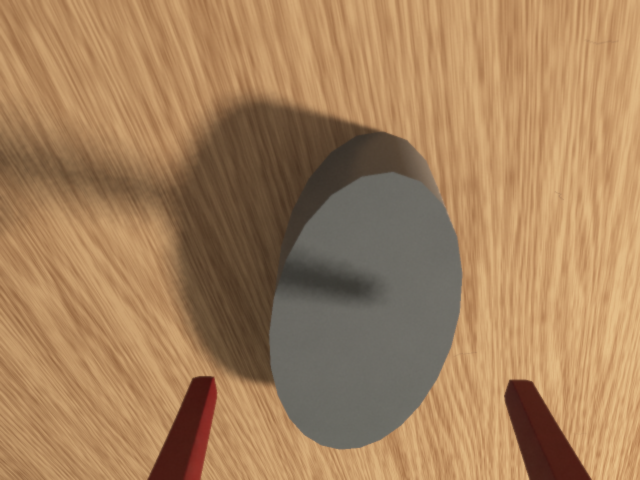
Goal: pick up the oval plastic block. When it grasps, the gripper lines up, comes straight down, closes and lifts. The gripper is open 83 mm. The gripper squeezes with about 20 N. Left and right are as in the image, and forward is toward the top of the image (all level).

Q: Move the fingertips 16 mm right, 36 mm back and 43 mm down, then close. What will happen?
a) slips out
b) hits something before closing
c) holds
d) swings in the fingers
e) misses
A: b

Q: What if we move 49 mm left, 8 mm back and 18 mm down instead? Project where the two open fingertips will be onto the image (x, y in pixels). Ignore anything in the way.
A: (82, 355) and (334, 358)

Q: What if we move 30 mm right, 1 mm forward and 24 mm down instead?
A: (321, 325) and (577, 327)
